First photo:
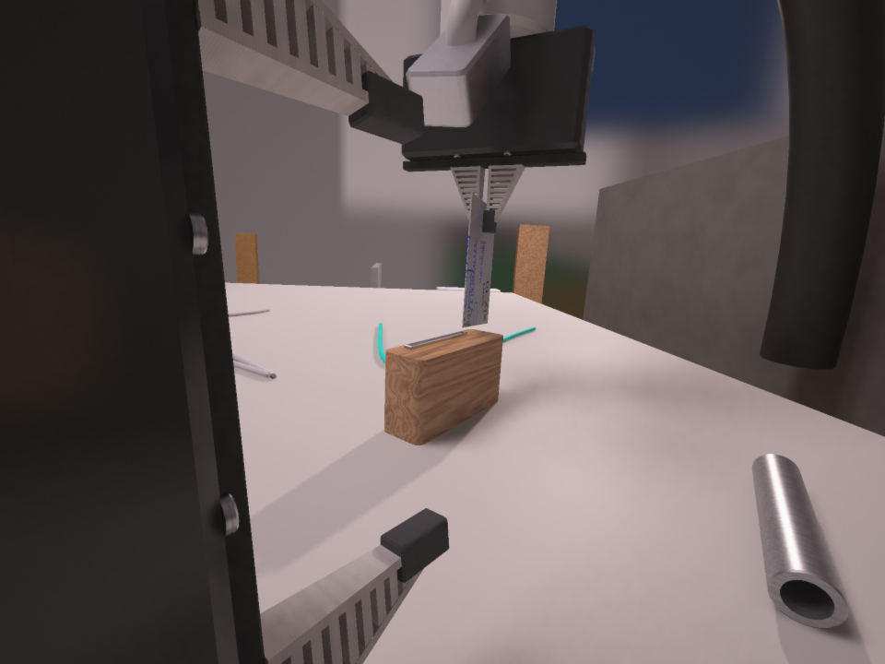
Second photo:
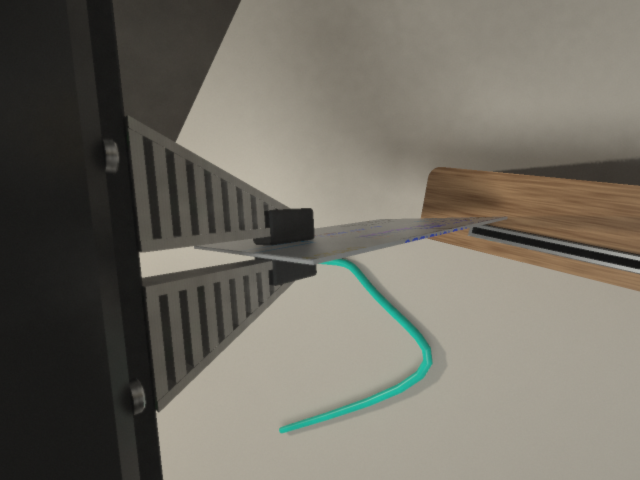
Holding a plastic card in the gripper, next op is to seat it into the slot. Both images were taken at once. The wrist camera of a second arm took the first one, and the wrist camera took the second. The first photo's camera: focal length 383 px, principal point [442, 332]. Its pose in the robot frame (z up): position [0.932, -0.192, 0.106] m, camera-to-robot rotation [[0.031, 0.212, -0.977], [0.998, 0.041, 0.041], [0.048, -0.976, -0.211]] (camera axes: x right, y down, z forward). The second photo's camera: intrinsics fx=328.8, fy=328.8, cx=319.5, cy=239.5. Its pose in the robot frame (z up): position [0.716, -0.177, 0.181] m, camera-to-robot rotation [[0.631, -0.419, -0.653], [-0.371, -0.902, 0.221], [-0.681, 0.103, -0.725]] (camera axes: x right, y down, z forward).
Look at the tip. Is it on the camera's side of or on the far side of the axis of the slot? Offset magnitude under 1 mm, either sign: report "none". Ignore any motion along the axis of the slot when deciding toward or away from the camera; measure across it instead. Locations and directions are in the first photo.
Far side
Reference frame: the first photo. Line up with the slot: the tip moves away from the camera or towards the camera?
Towards
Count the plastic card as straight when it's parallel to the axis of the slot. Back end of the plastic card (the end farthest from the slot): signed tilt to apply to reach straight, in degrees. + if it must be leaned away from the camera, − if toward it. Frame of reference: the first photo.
-6°
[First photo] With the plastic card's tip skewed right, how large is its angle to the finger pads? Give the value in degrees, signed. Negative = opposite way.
2
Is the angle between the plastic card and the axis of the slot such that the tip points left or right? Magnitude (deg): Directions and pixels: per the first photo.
0°
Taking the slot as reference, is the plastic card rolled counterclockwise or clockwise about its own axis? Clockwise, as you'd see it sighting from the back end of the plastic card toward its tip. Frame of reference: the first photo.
Counterclockwise
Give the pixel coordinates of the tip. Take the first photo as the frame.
[475, 325]
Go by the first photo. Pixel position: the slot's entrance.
[438, 337]
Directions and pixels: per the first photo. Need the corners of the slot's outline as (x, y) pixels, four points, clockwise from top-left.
[407, 344], [461, 331], [464, 332], [411, 345]
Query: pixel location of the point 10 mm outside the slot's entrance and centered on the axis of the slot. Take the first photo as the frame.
[439, 322]
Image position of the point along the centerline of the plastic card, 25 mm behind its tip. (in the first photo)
[478, 290]
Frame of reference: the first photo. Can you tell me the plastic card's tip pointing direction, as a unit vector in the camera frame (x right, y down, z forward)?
[-0.06, 0.99, 0.11]
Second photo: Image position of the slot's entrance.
[560, 248]
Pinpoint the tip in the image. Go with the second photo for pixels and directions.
[434, 219]
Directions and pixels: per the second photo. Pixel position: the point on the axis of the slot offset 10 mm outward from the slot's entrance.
[555, 252]
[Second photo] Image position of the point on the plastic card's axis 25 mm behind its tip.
[396, 225]
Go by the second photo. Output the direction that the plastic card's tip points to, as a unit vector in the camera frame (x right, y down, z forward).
[0.75, -0.13, 0.65]
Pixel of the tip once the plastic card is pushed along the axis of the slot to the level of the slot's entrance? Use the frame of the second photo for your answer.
[437, 218]
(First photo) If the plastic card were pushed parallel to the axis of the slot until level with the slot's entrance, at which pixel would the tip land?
[475, 329]
